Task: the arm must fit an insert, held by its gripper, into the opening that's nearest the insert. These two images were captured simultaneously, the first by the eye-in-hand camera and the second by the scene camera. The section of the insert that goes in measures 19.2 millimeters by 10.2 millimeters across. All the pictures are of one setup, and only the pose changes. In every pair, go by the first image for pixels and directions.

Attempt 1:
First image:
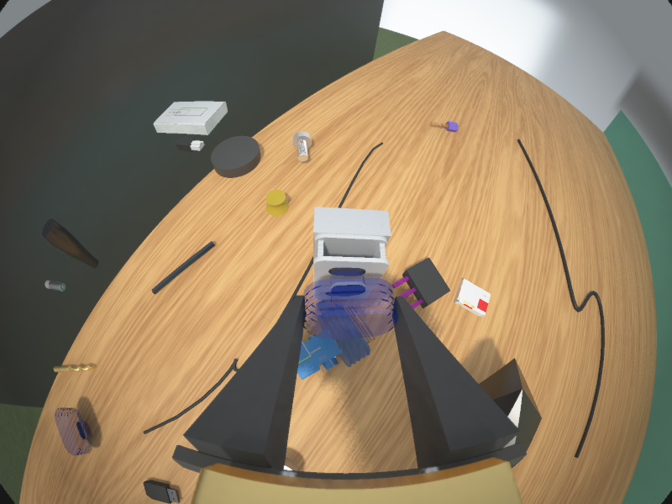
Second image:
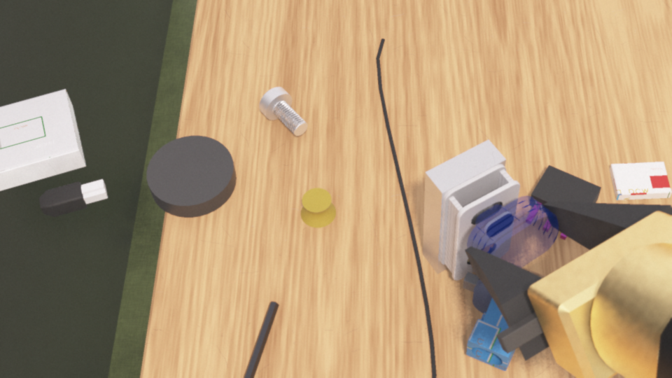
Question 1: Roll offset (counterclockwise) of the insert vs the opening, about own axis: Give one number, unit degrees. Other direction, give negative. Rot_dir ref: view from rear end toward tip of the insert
5
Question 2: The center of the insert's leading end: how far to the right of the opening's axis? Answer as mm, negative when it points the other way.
0
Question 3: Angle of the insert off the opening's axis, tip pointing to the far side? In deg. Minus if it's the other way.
17
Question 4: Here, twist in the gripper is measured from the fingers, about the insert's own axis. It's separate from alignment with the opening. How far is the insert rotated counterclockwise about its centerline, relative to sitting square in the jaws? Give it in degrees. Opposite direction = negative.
1
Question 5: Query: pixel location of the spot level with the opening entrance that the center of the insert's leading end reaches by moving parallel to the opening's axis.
(347, 272)
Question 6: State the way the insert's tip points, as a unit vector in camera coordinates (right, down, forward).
[-0.04, -0.71, 0.70]
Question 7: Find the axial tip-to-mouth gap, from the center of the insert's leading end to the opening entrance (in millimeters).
2

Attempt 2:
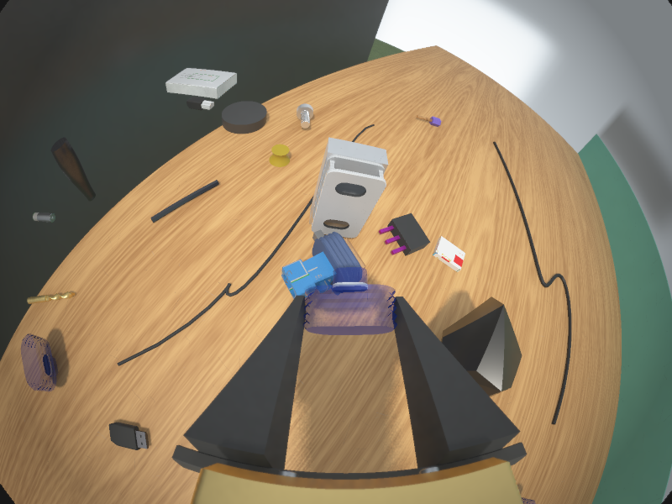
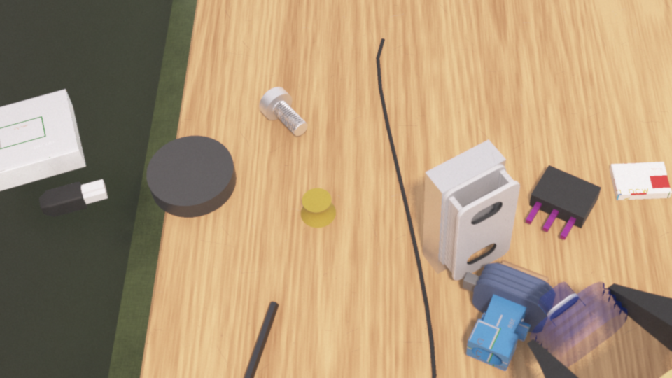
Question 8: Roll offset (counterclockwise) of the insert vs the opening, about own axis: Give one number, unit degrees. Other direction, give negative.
19
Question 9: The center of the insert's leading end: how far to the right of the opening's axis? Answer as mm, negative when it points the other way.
-1
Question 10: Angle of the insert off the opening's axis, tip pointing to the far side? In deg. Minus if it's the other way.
0
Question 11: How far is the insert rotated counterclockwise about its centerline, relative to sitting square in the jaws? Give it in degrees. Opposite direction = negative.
6
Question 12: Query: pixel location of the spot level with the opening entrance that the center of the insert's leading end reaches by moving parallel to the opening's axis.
(349, 188)
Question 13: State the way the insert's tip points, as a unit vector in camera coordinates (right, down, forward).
[0.02, -0.88, 0.48]
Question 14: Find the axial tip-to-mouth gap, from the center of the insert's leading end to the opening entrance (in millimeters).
61
